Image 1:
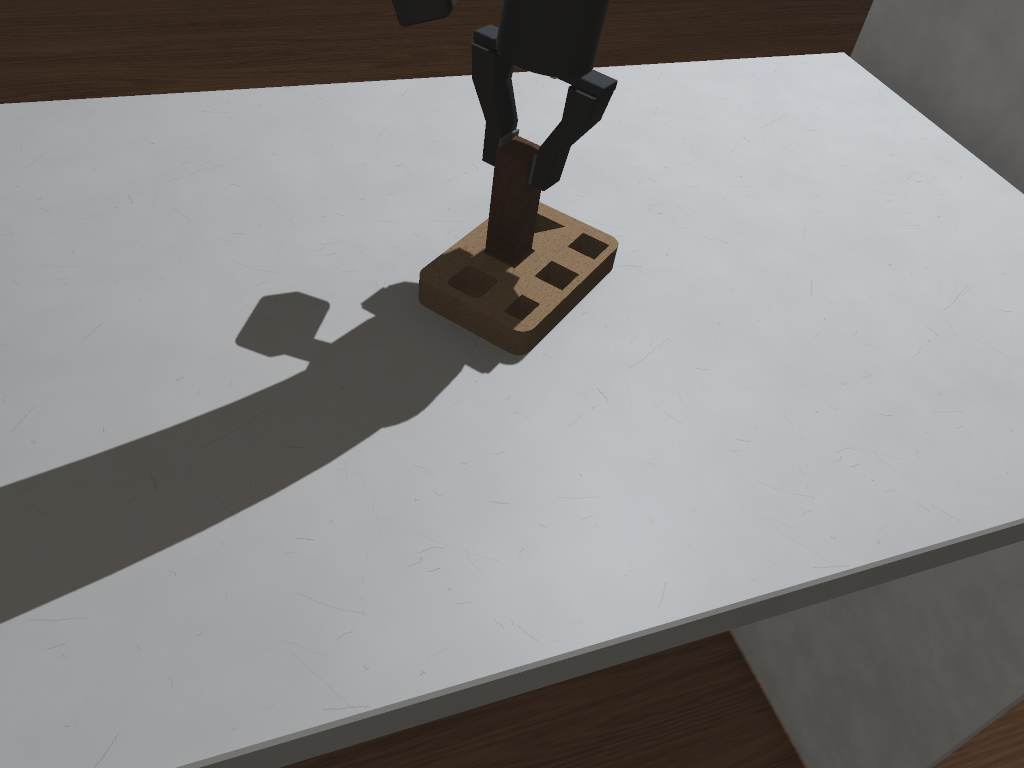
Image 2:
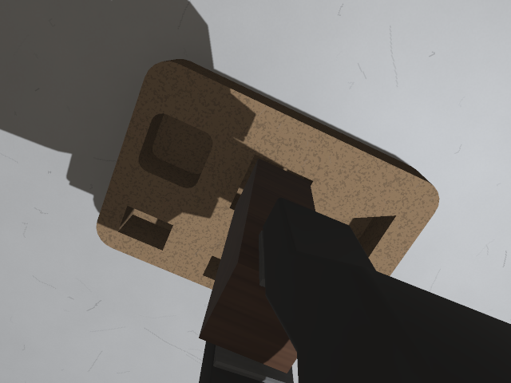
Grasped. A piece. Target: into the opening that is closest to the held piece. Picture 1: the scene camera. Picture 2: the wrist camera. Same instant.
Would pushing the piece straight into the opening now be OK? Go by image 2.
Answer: Yes. It's lined up and straight, so guide it straight in.
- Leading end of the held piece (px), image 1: (508, 250)
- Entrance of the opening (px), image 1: (509, 251)
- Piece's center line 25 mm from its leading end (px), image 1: (512, 219)
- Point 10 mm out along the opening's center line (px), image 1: (510, 239)
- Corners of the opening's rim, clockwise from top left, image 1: (482, 252), (504, 234), (535, 250), (514, 268)
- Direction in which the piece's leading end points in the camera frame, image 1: [-0.11, 0.68, 0.72]
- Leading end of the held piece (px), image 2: (272, 193)
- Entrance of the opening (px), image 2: (270, 194)
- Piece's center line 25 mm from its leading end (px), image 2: (270, 220)
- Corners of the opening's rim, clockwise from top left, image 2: (254, 154), (313, 181), (284, 232), (229, 208)
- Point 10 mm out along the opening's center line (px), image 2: (269, 204)
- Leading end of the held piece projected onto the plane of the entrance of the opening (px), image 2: (272, 193)
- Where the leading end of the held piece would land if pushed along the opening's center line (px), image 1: (508, 250)
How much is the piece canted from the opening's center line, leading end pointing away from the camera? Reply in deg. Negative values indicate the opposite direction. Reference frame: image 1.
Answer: 0
